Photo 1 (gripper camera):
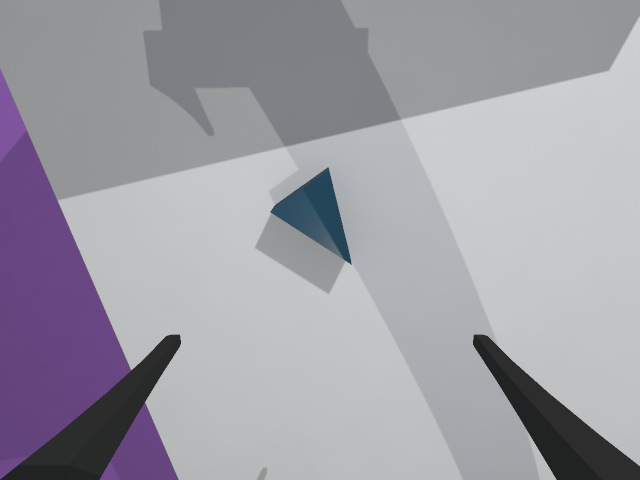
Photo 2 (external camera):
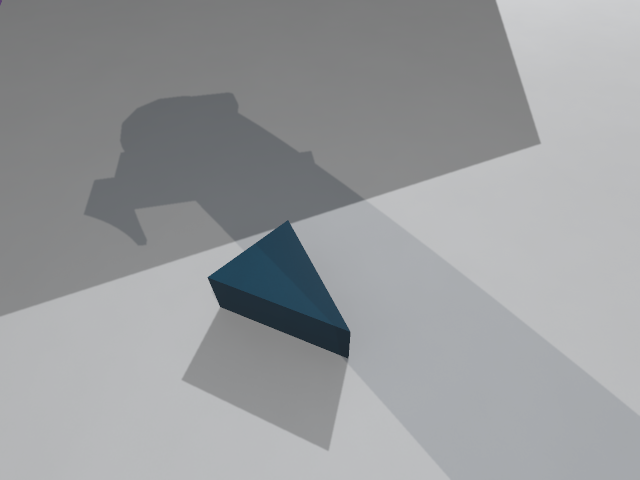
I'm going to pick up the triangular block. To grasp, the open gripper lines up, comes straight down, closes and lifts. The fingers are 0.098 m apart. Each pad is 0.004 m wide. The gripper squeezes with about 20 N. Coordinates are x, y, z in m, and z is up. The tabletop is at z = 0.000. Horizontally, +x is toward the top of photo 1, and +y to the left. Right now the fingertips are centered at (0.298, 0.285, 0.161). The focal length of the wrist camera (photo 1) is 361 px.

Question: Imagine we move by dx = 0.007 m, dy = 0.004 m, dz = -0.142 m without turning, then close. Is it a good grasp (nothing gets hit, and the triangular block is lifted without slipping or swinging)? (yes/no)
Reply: yes

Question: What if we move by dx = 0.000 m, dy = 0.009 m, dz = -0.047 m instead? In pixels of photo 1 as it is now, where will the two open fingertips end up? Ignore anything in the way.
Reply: (199, 283) and (411, 282)

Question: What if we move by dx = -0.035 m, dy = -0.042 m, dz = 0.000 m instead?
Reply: (305, 425) and (578, 426)

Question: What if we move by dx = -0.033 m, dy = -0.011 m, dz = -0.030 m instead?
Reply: (239, 367) and (462, 368)
